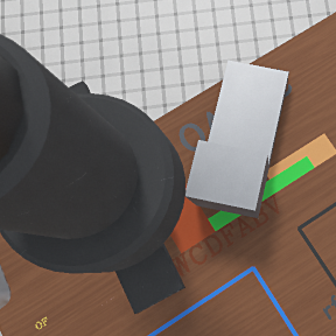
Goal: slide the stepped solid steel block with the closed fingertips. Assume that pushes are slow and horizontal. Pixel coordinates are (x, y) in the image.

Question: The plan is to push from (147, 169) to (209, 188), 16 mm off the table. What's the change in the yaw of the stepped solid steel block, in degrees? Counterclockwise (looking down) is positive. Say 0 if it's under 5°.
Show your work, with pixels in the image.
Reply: In the image, it goes mostly right.
The center of mass is at (237, 153).
The push's line passes below the center of mass.
Pushing right, below the center of mass, turns it counterclockwise.
Answer: 15
